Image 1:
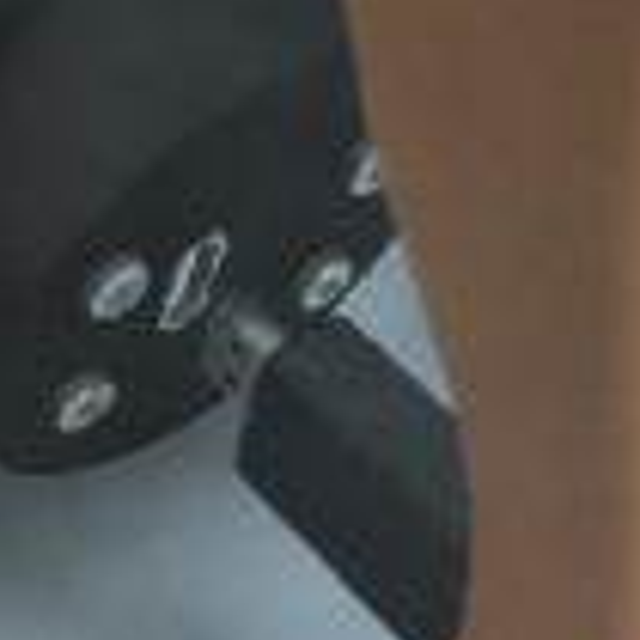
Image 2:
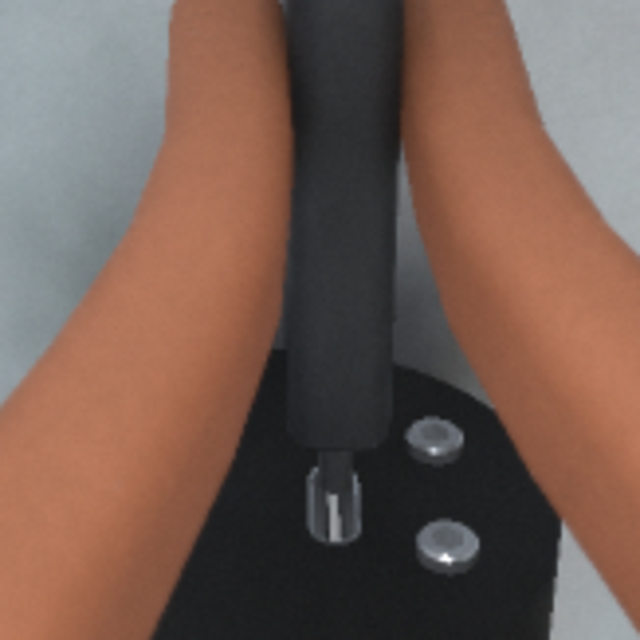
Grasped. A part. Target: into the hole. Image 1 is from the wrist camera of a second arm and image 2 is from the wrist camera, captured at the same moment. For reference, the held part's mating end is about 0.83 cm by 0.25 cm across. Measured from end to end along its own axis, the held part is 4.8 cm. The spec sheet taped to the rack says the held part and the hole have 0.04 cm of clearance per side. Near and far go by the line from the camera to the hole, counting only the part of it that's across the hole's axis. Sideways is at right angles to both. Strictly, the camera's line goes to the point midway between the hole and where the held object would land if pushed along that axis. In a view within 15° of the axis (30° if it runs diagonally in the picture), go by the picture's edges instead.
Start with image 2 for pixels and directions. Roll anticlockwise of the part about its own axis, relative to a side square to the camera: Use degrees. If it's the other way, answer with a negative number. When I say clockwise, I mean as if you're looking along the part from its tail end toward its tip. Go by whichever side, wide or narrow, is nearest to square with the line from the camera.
4

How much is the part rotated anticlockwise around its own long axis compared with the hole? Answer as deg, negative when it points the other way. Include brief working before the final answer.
Across its tip, its midline runs from (317, 461) to (349, 460)
Matched to the hole, that would run from (317, 460) to (349, 461)
So it's rolled about 2° anticlockwise
So: 2

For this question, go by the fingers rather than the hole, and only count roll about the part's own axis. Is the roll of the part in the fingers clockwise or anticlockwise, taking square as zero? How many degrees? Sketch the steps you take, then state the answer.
Across its tip, its midline runs from (317, 461) to (349, 460)
Square in the fingers, that would run from (317, 461) to (349, 460)
So it's rolled about 0°
So: 0°

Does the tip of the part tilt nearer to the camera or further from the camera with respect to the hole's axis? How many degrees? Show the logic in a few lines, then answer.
If it were straight, the part would be seen about 53° from end-on
It's seen about 49° from end-on
Its tail end leans 53 - 49 = 4° nearer to the camera, so its tip points further from the camera
So: 4° further

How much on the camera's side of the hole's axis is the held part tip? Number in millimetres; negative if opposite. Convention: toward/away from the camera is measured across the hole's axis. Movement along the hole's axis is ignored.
-1.4
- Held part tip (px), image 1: (216, 325)
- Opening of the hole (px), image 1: (191, 283)
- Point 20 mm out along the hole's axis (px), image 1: (388, 494)
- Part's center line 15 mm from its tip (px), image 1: (369, 474)
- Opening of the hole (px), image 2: (334, 503)
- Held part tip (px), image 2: (333, 461)
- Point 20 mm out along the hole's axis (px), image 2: (341, 286)
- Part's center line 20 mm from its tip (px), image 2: (337, 249)
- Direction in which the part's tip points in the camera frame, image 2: [0.02, 0.88, 0.48]
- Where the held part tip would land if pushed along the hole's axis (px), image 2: (332, 492)
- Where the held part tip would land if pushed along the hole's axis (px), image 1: (188, 295)

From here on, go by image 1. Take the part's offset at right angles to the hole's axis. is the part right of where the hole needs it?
no

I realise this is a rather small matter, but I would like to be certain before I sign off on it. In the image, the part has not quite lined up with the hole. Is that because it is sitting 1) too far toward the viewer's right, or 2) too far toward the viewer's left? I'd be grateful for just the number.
2
